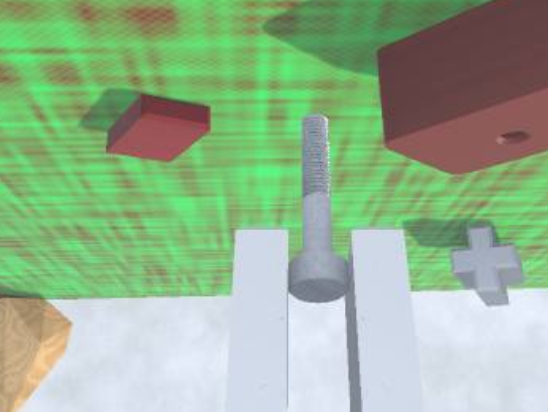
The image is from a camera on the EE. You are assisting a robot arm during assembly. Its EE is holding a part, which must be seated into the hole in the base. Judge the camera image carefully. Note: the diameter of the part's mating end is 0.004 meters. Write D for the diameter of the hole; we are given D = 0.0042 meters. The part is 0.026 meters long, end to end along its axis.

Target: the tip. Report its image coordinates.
[314, 121]

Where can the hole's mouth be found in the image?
[513, 138]

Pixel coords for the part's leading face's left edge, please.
[301, 123]

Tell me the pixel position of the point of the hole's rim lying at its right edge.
[525, 136]

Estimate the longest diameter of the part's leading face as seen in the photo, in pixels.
27 px

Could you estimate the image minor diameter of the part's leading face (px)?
17 px

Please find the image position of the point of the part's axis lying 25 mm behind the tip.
[318, 281]

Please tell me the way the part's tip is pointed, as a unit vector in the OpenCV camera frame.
[0.00, -0.74, 0.67]

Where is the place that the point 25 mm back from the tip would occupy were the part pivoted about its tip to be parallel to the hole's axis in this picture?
[322, 297]

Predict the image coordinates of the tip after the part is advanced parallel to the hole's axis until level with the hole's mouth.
[313, 100]

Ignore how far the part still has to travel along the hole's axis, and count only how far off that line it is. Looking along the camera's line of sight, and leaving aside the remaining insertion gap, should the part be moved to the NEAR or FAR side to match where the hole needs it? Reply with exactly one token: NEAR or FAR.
FAR

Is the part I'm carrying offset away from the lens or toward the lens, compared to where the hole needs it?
It's offset toward the lens.

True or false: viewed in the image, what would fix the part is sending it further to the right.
True

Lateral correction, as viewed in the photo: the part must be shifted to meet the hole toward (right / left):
Right

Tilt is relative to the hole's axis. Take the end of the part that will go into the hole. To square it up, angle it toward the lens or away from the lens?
Toward the lens

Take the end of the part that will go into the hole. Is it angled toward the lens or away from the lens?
Away from the lens

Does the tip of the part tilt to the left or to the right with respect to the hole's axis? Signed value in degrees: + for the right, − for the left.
-1

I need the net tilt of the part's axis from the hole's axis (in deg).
15 degrees
